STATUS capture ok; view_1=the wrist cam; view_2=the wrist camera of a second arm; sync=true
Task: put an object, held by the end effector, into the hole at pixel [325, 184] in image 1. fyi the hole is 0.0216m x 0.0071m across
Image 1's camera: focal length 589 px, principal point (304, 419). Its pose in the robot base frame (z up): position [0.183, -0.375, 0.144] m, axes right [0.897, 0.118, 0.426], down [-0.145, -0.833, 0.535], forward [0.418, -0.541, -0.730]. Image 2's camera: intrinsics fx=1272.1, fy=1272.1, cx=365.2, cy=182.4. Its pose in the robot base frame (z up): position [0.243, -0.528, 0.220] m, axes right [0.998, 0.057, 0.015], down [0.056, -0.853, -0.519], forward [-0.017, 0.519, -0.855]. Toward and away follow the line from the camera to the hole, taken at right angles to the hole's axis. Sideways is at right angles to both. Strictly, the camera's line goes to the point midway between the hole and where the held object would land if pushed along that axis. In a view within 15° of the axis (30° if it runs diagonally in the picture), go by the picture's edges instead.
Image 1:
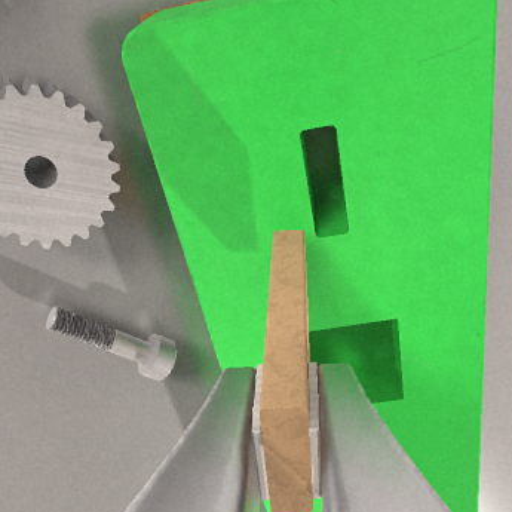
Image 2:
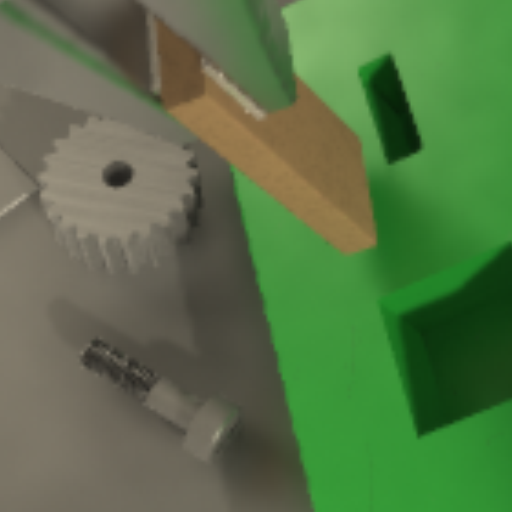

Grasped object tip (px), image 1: (291, 277)
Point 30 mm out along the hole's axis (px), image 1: (331, 249)
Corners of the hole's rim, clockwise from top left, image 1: (298, 130), (335, 124), (349, 233), (316, 238)
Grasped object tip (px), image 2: (351, 195)
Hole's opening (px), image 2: (389, 107)
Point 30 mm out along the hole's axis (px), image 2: (316, 25)
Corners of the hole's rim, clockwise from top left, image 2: (356, 68), (391, 51), (424, 149), (387, 166)
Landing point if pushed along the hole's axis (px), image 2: (364, 206)
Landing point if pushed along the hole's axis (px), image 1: (291, 266)
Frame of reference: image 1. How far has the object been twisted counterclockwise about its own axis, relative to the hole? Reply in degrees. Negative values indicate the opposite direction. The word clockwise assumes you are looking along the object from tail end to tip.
-7
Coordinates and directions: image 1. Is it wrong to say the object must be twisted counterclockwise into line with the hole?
No
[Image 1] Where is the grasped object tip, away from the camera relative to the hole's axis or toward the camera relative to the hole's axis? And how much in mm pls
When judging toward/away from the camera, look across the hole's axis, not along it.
Away, 17.3 mm
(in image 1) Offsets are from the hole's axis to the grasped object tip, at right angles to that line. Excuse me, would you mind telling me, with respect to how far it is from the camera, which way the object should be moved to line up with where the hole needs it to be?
Nearer the camera
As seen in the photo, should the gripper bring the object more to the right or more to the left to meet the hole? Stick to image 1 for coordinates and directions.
It should bring it more to the right.
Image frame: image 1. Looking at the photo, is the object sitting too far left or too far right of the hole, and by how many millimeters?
Too far left, 7.6 mm
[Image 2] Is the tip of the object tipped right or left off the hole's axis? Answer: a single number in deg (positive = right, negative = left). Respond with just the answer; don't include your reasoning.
0
